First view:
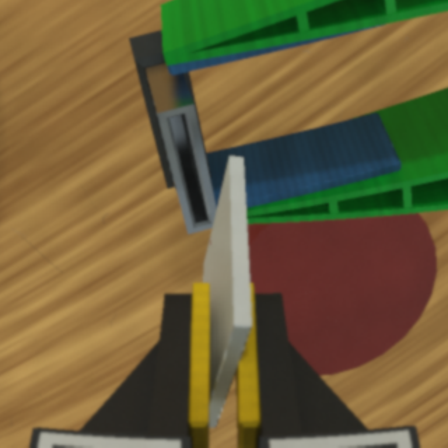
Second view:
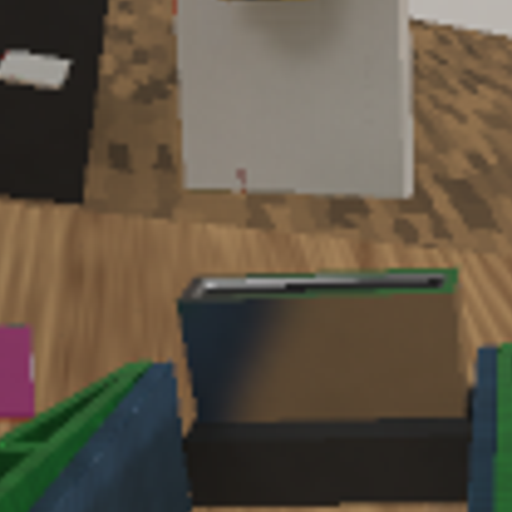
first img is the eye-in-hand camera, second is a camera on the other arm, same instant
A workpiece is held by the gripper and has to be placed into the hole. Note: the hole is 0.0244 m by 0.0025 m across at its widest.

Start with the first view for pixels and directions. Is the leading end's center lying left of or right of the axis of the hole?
Right
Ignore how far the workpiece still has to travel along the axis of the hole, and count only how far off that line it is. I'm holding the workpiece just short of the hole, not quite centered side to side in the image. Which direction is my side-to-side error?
Rightward.
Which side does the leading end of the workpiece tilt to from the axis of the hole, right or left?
Right
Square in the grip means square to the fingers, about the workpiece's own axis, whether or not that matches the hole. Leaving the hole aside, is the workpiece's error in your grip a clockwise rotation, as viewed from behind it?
Yes
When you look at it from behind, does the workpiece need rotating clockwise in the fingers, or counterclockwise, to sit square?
counterclockwise
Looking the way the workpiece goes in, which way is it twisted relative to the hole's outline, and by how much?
Clockwise, 18°
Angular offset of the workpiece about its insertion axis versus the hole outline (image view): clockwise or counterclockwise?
clockwise
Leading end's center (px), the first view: [222, 213]
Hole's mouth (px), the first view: [190, 173]
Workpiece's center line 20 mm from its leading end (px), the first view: [223, 311]
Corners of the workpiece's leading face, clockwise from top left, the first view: [229, 154], [243, 156], [216, 265], [203, 263]
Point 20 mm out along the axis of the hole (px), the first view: [217, 257]
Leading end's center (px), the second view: [295, 193]
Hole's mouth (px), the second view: [320, 284]
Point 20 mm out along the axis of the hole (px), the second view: [295, 89]
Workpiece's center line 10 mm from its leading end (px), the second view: [291, 86]
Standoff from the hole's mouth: 11 mm
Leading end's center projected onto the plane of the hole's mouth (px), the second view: [309, 296]
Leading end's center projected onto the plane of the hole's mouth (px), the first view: [207, 171]
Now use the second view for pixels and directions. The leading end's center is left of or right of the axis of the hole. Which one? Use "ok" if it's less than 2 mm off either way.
ok
